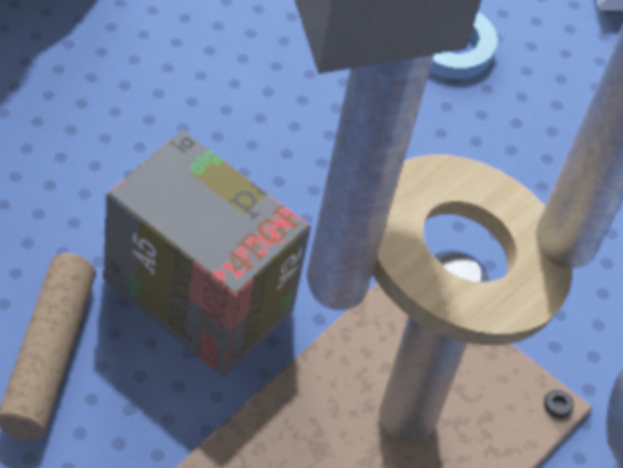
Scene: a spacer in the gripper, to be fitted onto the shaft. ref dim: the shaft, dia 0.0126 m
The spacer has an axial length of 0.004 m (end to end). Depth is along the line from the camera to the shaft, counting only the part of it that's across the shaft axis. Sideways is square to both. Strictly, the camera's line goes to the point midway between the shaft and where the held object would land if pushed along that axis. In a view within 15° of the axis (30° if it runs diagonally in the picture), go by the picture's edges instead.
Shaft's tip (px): (457, 272)
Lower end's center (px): (460, 254)
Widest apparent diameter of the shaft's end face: 47 px
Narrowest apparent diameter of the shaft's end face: 37 px
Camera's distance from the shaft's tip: 33.0 cm
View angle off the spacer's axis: 43°
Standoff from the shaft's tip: 5.8 mm
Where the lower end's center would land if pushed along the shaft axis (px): (455, 271)

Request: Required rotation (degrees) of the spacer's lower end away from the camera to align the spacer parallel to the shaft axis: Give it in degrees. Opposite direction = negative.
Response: 7

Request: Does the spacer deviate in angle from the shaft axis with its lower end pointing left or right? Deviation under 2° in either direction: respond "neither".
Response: Left
